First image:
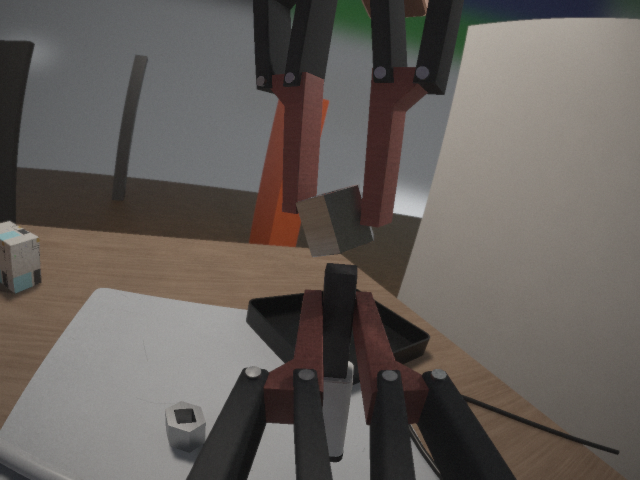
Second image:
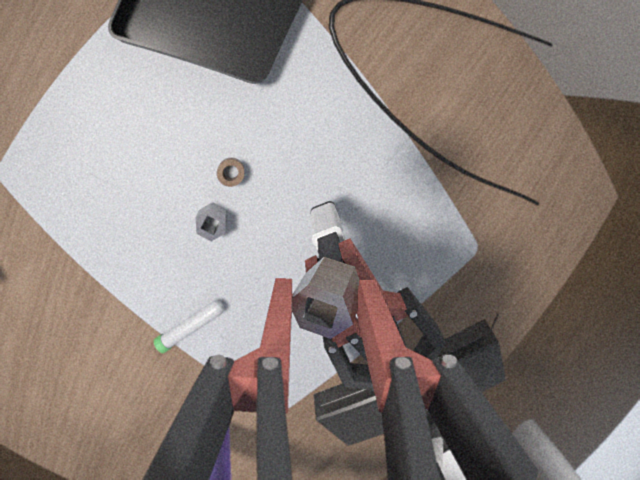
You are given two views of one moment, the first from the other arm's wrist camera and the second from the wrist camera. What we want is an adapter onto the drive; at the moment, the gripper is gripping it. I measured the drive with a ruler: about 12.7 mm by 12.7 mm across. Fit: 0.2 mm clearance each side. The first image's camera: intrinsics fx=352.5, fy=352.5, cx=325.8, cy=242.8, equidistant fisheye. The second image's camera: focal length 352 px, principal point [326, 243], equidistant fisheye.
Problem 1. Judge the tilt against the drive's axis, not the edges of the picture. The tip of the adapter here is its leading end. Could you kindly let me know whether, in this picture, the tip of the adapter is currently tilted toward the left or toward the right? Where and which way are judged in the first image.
The tip is tilted toward the right.
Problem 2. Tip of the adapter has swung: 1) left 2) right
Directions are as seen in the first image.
2
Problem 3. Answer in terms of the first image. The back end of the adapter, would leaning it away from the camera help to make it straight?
No
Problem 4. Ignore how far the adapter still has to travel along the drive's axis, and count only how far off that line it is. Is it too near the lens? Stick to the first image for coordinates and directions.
No
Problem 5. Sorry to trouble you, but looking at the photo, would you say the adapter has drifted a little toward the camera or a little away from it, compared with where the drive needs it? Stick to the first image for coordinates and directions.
away
